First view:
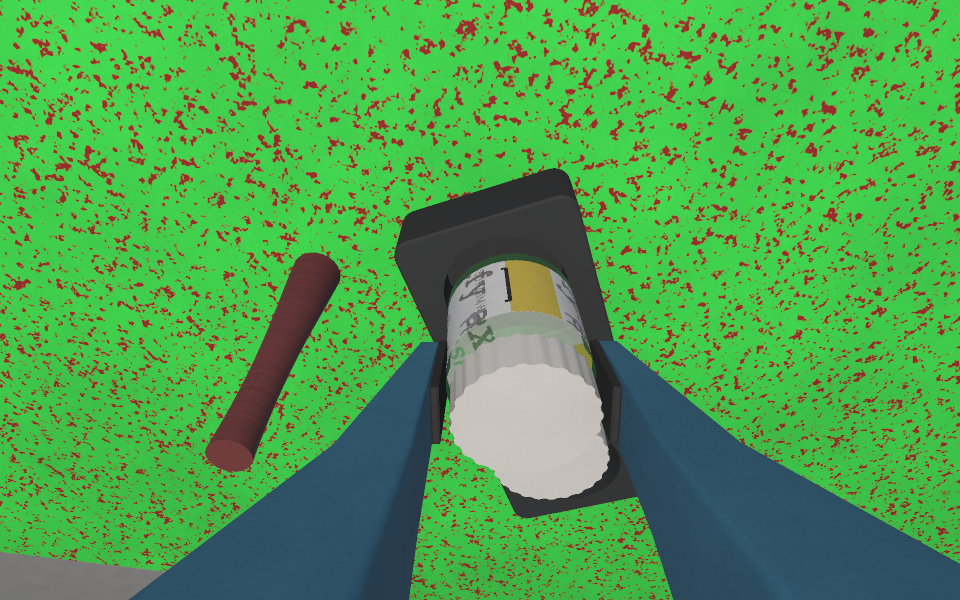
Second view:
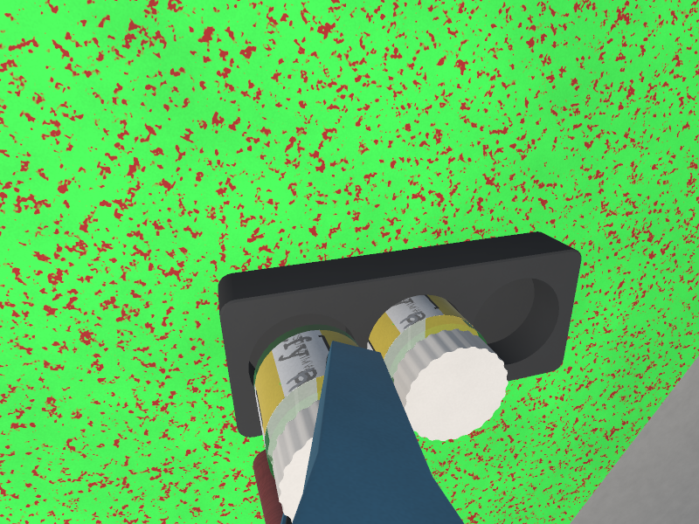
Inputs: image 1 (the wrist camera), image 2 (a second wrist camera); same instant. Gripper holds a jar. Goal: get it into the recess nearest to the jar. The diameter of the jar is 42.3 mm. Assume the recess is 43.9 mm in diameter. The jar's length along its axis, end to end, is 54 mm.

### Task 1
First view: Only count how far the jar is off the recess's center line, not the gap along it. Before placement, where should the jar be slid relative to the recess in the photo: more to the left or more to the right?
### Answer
It should be slid more to the left.
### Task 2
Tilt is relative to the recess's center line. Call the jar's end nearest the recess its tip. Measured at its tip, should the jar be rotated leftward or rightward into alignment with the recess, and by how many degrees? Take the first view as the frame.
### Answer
Rightward, 2°
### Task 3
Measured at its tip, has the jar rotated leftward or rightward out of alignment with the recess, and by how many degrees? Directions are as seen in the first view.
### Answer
Leftward, 2°
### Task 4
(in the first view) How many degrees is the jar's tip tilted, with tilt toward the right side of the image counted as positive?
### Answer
-2°
